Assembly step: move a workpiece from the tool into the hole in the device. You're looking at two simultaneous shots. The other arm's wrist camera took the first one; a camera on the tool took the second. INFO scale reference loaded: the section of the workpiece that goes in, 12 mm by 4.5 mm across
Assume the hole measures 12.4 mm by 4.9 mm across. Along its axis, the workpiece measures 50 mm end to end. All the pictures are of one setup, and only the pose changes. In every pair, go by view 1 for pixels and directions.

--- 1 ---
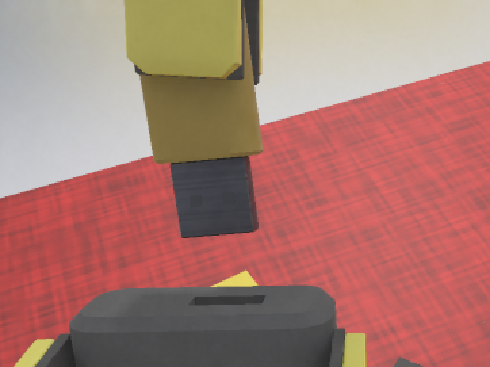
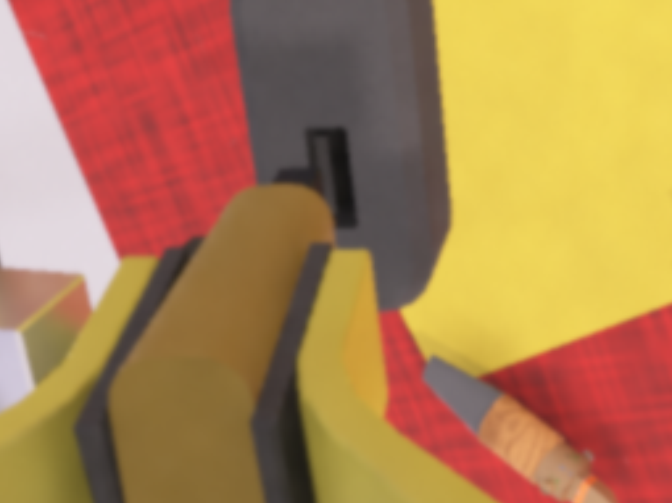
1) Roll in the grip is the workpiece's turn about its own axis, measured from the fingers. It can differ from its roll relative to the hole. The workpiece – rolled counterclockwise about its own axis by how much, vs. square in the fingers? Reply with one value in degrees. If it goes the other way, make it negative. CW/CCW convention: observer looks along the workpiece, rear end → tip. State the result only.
0
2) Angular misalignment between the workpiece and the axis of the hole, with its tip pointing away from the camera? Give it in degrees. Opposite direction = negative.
-6
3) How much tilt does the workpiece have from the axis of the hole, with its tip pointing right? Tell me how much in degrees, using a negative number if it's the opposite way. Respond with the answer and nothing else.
3
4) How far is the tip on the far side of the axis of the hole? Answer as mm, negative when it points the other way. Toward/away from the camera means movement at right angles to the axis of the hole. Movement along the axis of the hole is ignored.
0.1

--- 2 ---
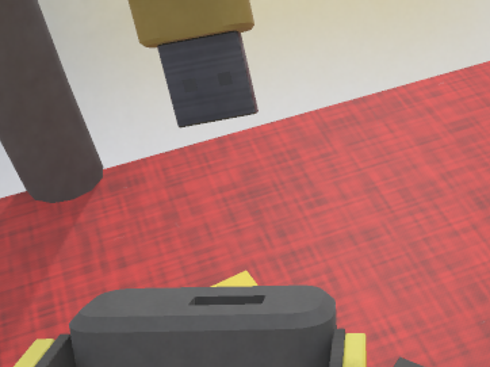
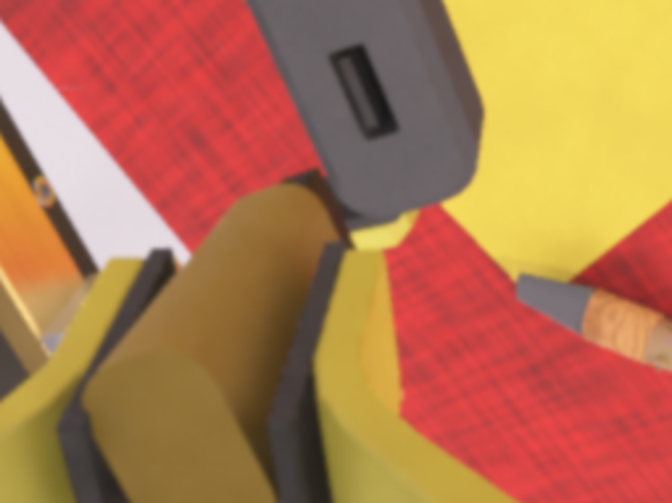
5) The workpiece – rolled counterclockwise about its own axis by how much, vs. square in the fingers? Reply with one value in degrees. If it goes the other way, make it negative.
19
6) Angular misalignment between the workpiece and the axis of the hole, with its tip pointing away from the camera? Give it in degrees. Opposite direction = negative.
-2
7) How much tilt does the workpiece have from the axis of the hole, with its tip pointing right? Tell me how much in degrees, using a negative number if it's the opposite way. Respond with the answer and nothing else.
9
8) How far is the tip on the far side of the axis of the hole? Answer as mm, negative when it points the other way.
-1.5

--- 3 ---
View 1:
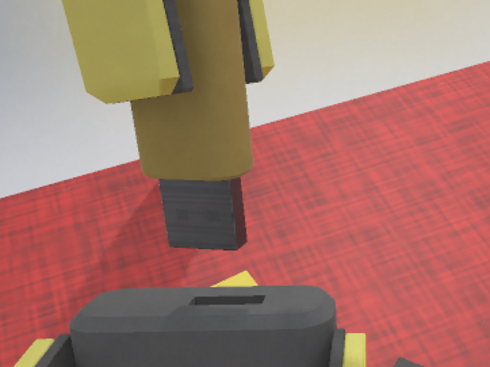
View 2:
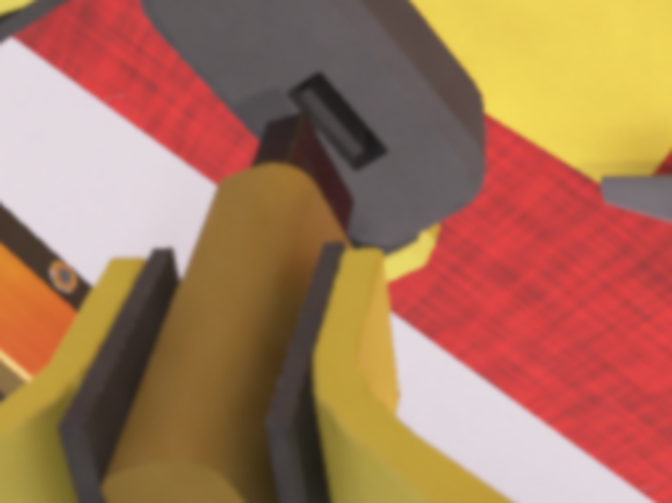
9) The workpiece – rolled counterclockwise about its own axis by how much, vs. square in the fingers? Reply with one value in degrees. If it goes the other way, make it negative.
18
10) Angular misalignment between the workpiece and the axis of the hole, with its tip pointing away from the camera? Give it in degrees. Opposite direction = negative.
5
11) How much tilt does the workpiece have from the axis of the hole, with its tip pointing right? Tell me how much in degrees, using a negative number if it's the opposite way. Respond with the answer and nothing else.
2
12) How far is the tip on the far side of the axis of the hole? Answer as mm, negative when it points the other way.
-0.4
